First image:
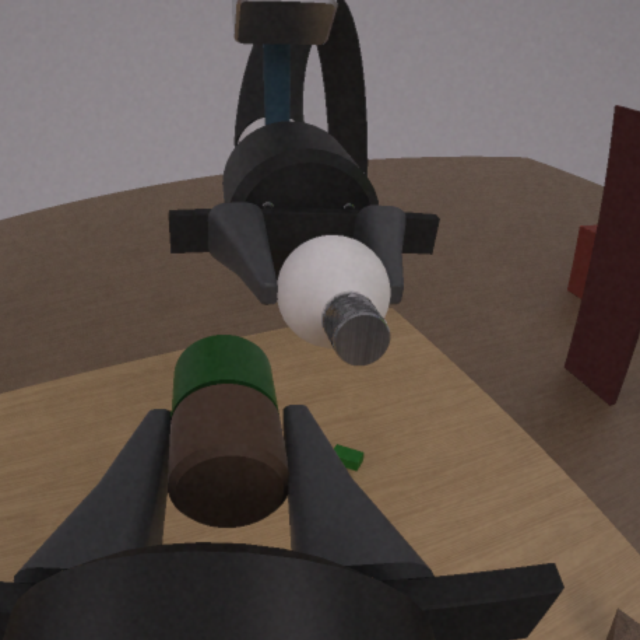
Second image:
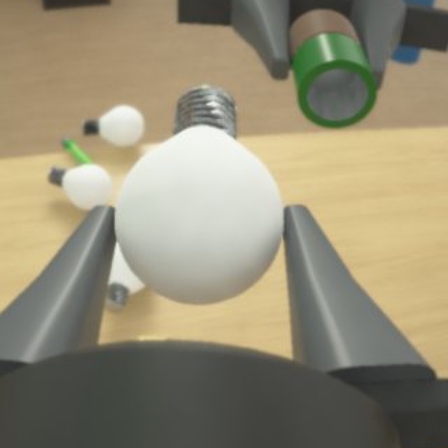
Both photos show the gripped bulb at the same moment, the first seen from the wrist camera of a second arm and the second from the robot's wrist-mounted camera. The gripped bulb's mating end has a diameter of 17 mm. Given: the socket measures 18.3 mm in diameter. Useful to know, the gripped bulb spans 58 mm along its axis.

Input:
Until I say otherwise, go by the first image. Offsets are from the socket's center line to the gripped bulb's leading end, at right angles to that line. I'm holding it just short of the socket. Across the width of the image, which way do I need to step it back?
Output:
To the left.
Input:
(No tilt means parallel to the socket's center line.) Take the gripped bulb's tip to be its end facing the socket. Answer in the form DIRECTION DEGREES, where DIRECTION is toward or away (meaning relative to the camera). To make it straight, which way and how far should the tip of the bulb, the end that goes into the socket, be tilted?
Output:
away 7
